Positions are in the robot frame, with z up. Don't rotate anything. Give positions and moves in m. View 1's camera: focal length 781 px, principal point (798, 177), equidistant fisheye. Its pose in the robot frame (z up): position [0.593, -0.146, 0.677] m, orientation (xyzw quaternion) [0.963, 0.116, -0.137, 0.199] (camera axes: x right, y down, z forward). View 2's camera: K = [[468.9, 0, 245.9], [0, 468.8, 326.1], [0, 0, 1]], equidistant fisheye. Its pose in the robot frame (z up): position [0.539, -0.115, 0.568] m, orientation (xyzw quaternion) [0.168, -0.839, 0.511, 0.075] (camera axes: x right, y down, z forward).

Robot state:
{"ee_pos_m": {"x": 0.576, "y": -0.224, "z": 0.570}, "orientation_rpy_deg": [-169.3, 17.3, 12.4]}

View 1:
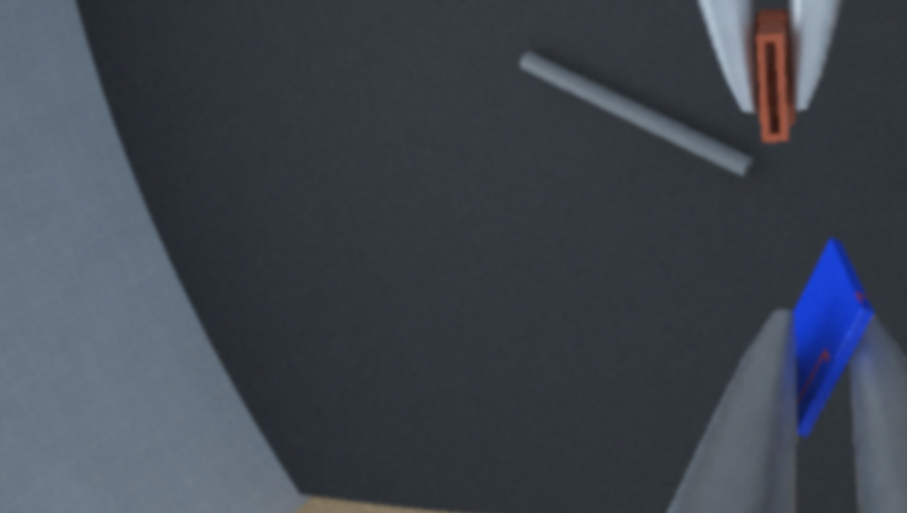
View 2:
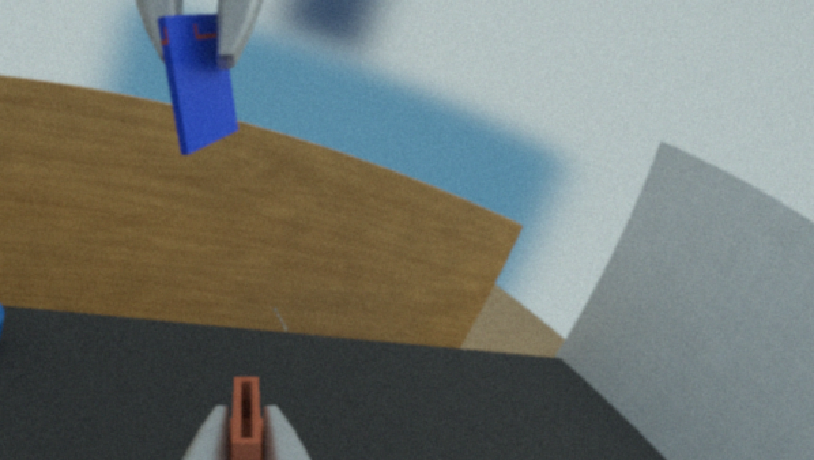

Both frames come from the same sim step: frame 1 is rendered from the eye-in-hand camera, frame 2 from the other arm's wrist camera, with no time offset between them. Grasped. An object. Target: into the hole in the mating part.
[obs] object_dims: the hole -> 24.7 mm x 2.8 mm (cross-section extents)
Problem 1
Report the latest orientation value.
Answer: [-169.3, 17.3, 12.4]

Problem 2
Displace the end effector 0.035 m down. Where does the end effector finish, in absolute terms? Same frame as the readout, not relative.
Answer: {"x": 0.576, "y": -0.224, "z": 0.535}

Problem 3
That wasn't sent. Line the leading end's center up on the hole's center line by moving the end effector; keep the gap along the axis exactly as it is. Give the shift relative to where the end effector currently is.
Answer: {"x": -0.012, "y": 0.018, "z": 0.004}
